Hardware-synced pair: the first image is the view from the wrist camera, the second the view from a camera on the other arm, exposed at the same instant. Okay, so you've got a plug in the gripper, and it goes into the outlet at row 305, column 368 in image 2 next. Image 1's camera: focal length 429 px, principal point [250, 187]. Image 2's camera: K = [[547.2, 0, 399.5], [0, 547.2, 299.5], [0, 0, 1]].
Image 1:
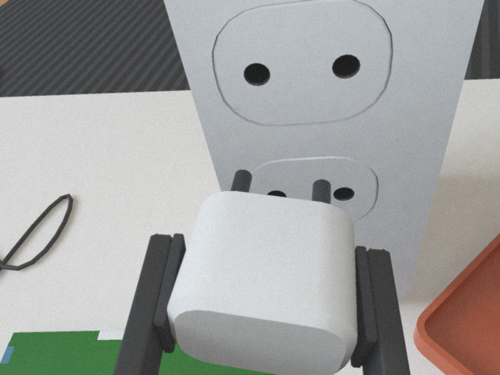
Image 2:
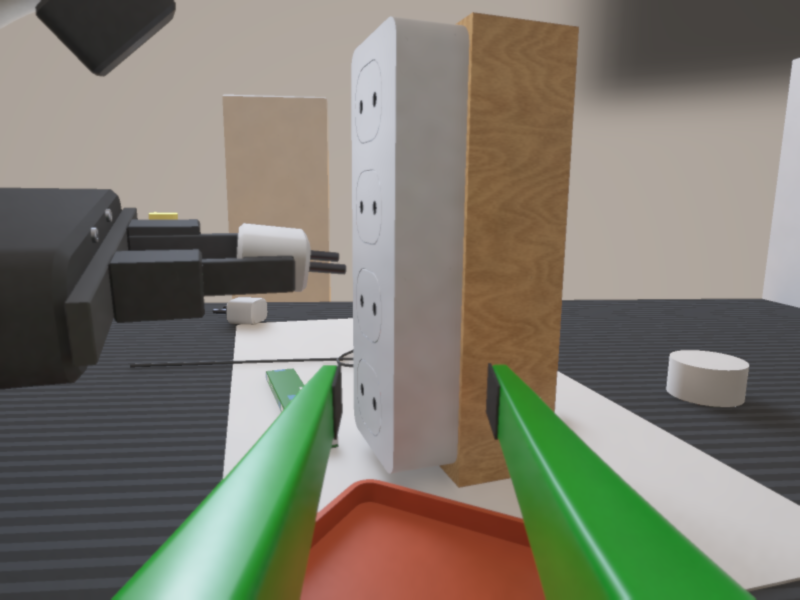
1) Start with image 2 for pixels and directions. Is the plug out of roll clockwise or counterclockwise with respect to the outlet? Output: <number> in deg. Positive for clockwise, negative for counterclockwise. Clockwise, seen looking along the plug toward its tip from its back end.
10
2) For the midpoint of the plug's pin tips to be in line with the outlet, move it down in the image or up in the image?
Down
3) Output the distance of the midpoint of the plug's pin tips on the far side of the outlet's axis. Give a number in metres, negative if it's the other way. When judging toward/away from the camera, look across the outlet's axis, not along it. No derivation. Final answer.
0.003
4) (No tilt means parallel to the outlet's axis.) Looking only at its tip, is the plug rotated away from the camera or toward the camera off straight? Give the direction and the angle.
Toward the camera, 3°
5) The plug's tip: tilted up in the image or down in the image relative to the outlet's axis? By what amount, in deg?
7° down
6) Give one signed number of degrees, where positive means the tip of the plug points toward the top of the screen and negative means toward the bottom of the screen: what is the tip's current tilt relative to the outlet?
-7
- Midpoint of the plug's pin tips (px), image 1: [282, 179]
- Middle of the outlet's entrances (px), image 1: [309, 195]
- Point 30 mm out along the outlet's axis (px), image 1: [312, 291]
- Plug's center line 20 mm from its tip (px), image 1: [273, 243]
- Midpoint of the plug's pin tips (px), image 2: [342, 263]
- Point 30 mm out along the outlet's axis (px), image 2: [297, 309]
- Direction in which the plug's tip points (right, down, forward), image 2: [0.96, 0.06, 0.29]
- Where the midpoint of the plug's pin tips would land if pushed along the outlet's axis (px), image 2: [364, 262]
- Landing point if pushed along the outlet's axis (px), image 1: [283, 152]
